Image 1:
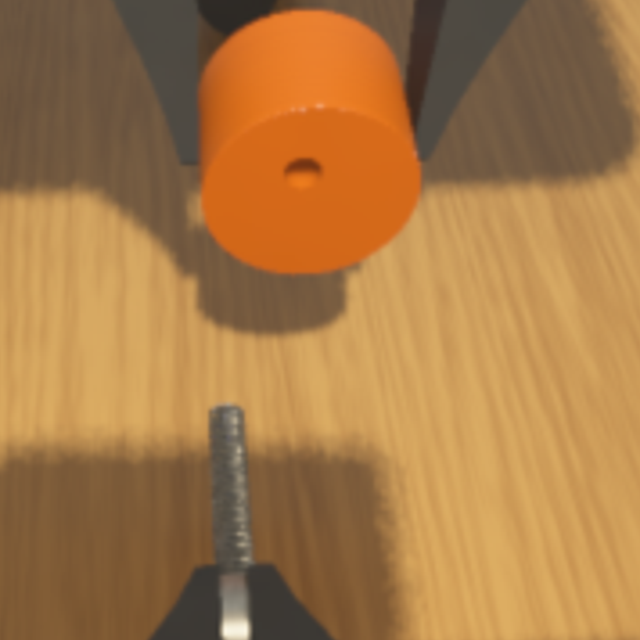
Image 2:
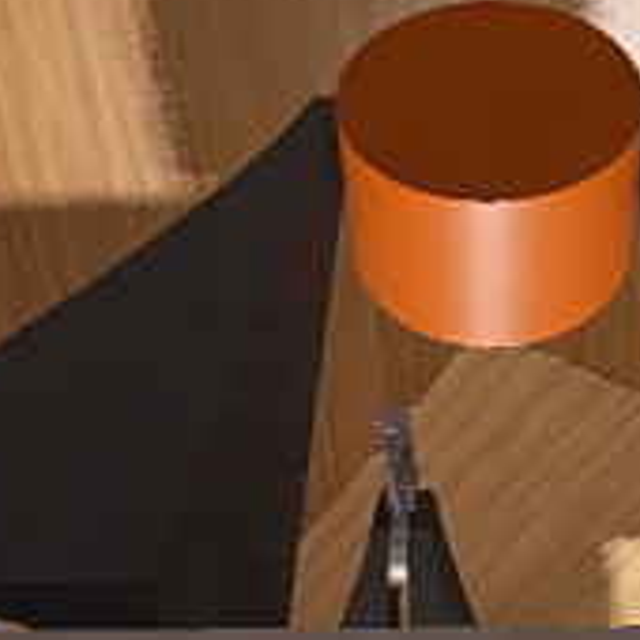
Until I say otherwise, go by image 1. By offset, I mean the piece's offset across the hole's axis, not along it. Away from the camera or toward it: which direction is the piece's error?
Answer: Away from the camera.
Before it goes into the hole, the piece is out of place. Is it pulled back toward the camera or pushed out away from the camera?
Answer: Pushed out
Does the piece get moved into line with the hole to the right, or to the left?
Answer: right
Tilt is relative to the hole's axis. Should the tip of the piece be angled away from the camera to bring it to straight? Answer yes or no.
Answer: yes
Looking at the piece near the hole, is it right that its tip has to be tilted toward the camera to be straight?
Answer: No
